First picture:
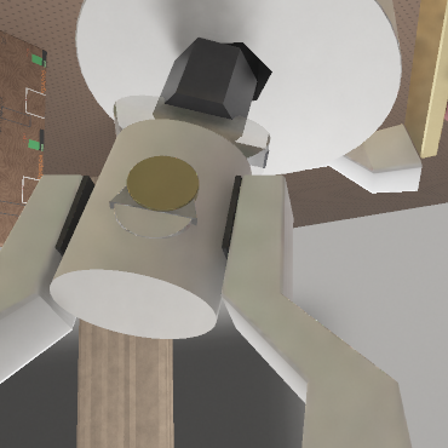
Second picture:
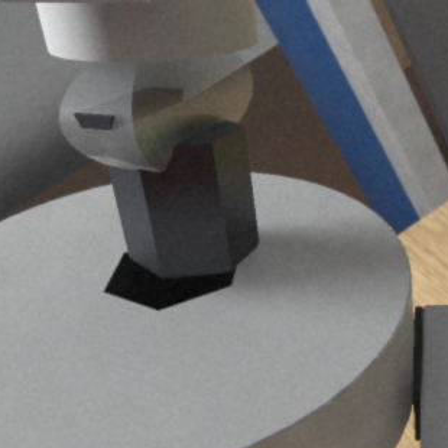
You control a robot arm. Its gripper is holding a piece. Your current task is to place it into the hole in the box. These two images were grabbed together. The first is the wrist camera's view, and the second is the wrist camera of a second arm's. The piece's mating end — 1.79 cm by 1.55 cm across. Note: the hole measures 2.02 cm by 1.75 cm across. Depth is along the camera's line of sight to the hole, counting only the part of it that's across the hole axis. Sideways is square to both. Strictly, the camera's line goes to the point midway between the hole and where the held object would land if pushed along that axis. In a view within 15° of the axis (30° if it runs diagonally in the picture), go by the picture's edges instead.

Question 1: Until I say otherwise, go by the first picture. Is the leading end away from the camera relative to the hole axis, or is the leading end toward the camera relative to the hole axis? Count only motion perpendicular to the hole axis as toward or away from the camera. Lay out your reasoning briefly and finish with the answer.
The first picture: leading end at (217, 68), hole at (227, 74)
The second picture: leading end at (196, 253), hole at (175, 268)
Let g be the gap along the axis, d the offset away from the first picture's camera, and s the offset to the right in the first picture
s ≈ -2.4 mm
In the first picture it looks -0.9 mm out along the axis: 0.68 g + 0.74 d + 0.01 s = -0.9
In the second picture it looks 3.3 mm across the axis (right is positive): -0.8 d - 0.61 s = 3.3
Solving: g = 1.2 mm, d = -2.3 mm
Answer: Toward

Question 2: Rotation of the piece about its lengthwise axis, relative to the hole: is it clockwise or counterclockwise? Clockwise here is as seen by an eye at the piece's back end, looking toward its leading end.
Clockwise

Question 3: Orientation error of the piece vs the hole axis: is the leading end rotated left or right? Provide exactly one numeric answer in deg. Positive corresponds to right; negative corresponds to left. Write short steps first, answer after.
Leading end at (217, 68)
50 mm back along its center line: (151, 261)
If it were straight, that would be at (196, 266)
The difference has a component of 45.1 px left
At about 6.19 px/mm, that's 45.1 / 6.19 = 7.3 mm
Its back end leans asin(7.3 / 50) = 8° that way, so its leading end points right
Answer: 8

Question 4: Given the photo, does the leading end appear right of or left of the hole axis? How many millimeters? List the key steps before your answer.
Leading end at (217, 68), hole at (227, 74)
Gap along the axis ≈ 1.3 mm
Pushed straight in, it lands at (217, 64)
Its miss has a component of 11.0 px left
Scale that way ≈ 4.65 px/mm
Offset = 11.0 / 4.65 = 2.4 mm
Answer: Left, 2.4 mm
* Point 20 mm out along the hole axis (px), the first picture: (221, 140)
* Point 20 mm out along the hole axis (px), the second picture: (135, 134)
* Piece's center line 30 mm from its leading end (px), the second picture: (155, 25)
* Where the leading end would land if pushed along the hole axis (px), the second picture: (198, 261)

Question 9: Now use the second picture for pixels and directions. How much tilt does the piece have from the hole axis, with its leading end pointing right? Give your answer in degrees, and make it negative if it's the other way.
-5

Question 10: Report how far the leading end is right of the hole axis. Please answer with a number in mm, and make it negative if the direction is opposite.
3.3
